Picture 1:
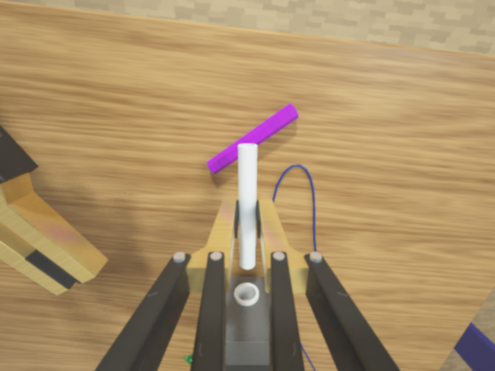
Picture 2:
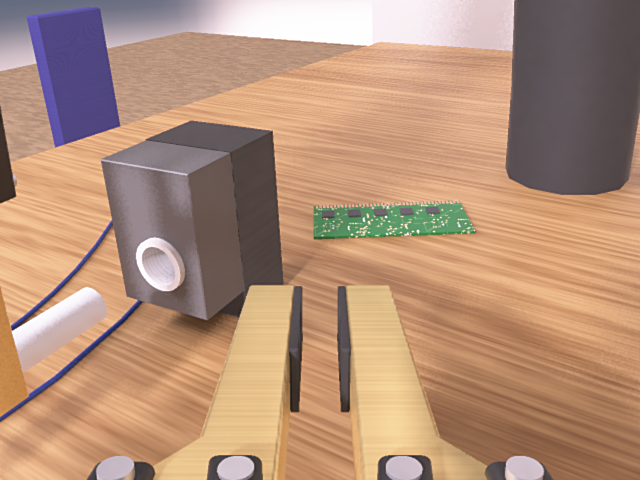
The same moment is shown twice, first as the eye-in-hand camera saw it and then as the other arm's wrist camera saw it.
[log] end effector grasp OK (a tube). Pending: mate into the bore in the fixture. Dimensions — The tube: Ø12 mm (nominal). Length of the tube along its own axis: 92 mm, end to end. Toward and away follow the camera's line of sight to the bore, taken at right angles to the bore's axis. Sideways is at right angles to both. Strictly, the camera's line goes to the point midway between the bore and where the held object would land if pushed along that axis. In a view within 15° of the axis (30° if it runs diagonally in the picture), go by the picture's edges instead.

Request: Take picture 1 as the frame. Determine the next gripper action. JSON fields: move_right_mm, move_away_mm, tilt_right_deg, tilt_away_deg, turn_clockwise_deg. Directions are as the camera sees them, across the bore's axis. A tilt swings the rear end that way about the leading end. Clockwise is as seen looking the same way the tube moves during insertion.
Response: {"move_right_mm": -0.7, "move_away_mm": 0.8, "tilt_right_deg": 0, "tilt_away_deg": 0, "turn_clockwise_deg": 0}
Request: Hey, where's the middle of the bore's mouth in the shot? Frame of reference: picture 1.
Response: [246, 292]
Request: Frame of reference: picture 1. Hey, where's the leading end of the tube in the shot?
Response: [247, 263]
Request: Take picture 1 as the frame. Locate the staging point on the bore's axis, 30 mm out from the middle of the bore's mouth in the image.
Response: [246, 263]
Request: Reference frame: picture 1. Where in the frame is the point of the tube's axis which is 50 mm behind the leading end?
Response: [247, 205]
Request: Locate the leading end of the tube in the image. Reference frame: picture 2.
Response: [93, 303]
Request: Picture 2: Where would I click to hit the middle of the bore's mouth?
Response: [158, 266]
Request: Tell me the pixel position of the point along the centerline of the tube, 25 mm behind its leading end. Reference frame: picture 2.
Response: [31, 343]
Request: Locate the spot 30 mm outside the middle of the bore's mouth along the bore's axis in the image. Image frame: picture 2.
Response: [97, 305]
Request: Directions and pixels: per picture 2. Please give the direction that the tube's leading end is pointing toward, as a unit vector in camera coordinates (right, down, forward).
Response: [0.48, -0.40, 0.78]
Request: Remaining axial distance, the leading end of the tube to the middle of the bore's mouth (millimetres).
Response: 30.8 mm
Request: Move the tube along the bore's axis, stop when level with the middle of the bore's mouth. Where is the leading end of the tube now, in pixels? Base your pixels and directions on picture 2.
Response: [156, 263]
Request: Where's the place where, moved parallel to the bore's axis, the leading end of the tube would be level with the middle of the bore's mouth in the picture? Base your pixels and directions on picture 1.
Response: [247, 293]
